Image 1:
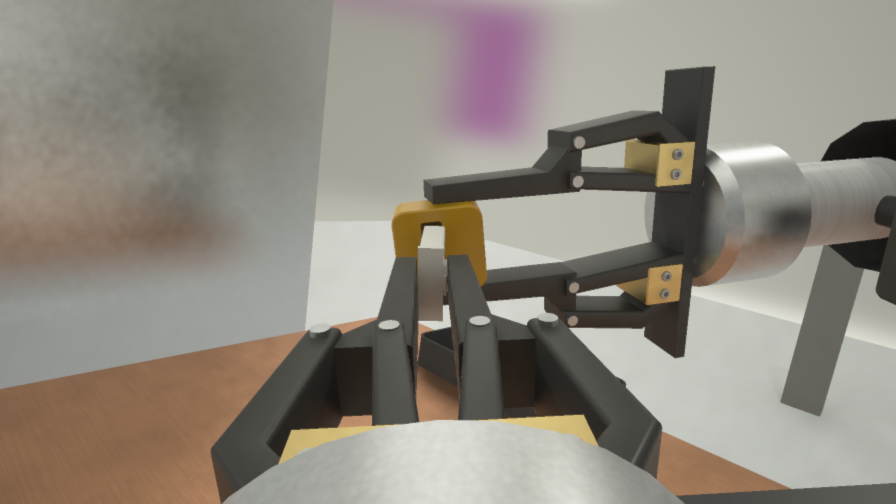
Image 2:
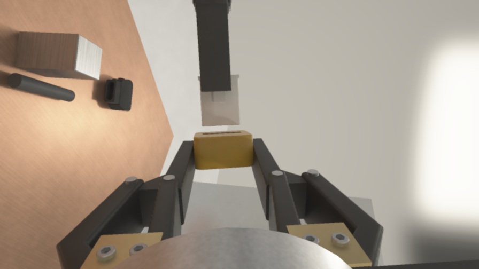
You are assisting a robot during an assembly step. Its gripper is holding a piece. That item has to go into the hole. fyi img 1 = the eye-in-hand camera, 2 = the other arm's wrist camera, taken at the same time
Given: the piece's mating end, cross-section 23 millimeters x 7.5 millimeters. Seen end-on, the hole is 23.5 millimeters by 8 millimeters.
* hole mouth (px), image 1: [434, 252]
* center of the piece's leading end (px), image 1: [434, 256]
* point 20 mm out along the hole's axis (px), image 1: [435, 269]
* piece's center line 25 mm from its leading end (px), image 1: [431, 280]
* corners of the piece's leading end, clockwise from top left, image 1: [424, 225], [444, 226], [444, 285], [424, 285]
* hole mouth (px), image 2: [221, 133]
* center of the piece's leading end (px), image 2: [221, 125]
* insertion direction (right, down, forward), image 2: [0.04, 0.99, 0.10]
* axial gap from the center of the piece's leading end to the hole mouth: 4.6 mm
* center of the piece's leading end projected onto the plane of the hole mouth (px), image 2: [221, 133]
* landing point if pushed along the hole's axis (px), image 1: [434, 252]
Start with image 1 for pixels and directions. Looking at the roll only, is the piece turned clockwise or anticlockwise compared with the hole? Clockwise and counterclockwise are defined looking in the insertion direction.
clockwise
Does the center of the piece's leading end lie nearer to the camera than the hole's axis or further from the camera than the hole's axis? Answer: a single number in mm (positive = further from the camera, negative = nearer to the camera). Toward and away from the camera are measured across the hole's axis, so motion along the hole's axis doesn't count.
0.1
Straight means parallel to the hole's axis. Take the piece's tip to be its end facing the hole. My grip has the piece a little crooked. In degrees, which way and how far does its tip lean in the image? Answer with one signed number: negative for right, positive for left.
-3°
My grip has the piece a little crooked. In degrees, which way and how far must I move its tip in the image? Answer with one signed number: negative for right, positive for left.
3°
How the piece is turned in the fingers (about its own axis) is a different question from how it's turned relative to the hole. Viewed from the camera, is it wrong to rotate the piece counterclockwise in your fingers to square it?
No
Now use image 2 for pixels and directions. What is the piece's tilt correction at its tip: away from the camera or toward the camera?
The tip needs 3° away from the camera.
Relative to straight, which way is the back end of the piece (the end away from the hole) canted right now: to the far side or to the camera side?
Far side
